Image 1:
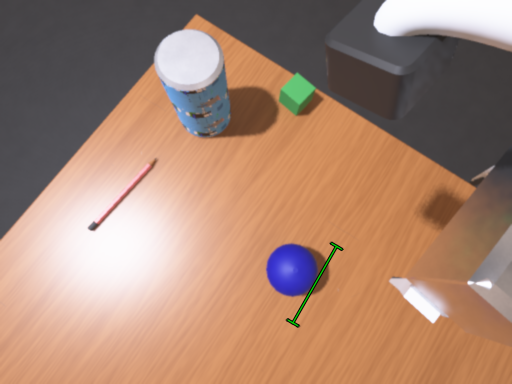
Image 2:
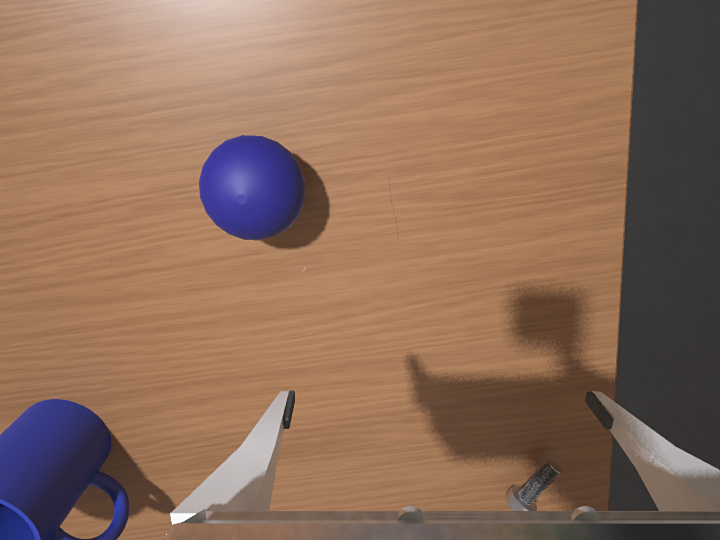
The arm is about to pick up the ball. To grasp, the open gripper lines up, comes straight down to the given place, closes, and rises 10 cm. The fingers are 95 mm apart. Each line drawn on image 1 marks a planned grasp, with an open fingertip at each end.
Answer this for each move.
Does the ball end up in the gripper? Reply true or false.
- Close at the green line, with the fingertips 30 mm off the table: false
